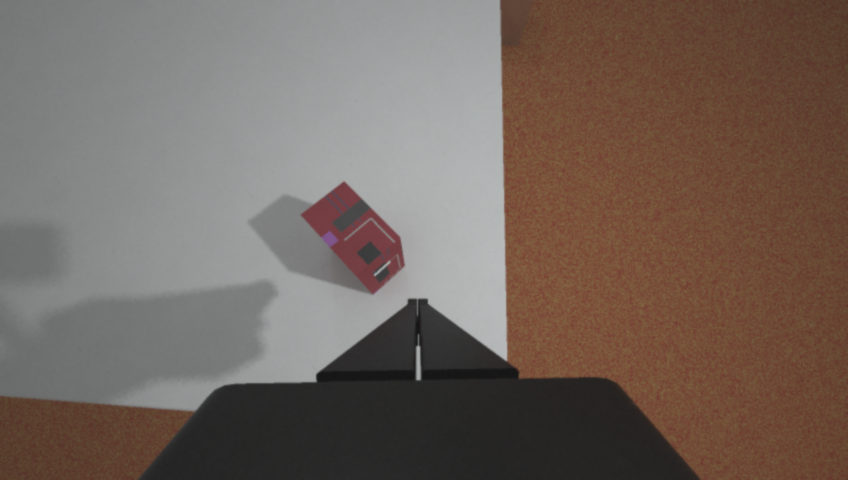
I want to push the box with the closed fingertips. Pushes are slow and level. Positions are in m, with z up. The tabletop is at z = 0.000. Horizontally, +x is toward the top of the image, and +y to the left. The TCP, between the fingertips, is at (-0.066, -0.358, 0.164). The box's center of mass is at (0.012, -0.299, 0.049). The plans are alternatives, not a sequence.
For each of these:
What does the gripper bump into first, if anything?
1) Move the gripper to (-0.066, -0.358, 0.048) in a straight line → Nothing
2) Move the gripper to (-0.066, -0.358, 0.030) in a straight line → Nothing
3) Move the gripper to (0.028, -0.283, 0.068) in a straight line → The box
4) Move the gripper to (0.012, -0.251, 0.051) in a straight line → The box
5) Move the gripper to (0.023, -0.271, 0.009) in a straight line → The box
